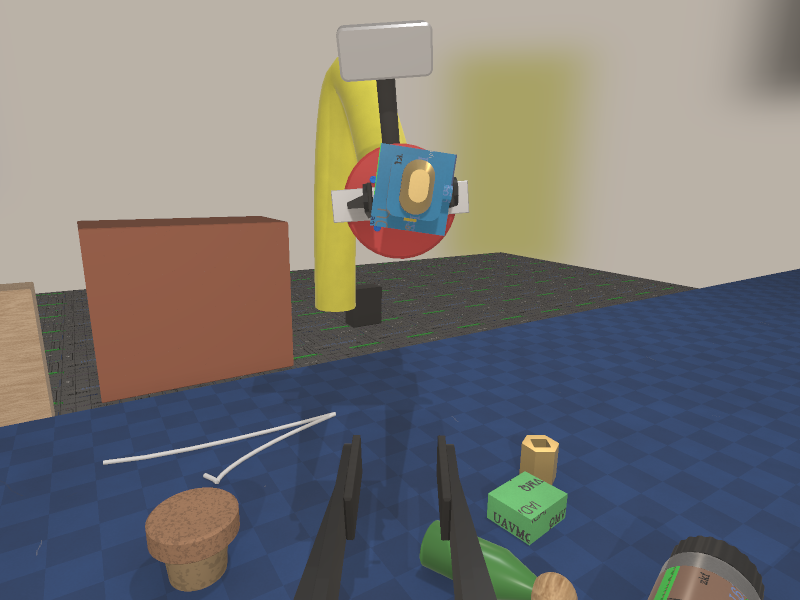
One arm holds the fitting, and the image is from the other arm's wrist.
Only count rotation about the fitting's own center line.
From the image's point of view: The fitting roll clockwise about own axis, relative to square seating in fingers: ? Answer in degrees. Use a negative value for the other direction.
12
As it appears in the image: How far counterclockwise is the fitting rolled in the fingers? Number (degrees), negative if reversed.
-12
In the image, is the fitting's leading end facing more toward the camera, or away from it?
Toward
